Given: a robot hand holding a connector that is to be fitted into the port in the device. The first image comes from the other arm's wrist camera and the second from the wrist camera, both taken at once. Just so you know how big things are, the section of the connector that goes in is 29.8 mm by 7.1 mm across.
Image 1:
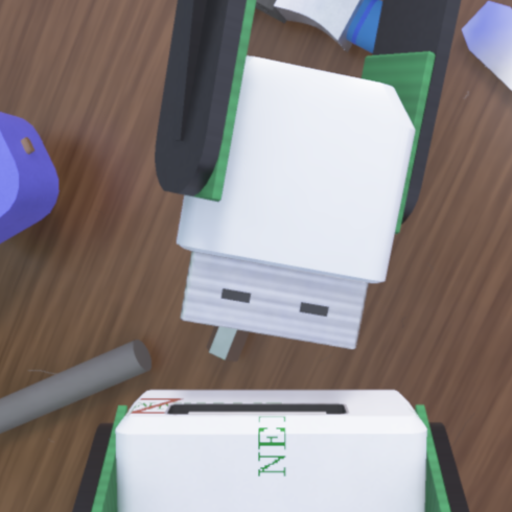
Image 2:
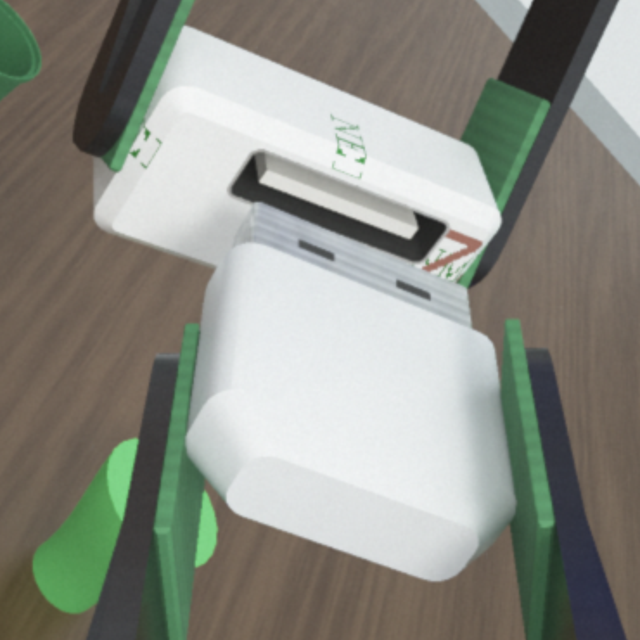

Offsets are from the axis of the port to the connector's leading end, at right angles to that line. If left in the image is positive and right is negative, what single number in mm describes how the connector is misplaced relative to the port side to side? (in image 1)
-1.8 mm

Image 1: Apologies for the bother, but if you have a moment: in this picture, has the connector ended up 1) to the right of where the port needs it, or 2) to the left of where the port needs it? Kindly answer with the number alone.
1

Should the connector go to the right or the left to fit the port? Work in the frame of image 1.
It should go to the left.

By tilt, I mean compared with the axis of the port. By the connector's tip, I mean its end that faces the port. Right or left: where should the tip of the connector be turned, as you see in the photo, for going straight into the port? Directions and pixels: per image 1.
right

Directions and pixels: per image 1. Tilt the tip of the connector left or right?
Right

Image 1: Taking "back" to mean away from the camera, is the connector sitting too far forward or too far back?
too far forward
